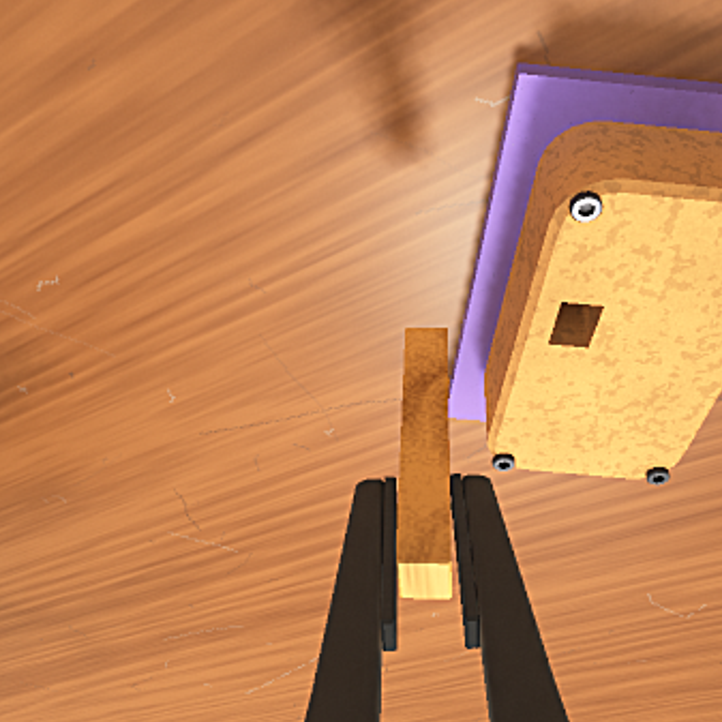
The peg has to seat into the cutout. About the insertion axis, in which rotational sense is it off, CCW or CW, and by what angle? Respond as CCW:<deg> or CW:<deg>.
CCW:9

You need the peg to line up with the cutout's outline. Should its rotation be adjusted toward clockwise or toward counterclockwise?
It should be adjusted toward clockwise.

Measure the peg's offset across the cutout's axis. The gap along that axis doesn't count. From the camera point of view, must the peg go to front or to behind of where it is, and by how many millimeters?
To behind, 7 mm

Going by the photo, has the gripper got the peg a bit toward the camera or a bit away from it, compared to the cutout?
A bit toward the camera, 7 mm.

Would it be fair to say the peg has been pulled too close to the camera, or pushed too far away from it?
pulled

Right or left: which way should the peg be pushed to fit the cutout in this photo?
It should be pushed to the right.
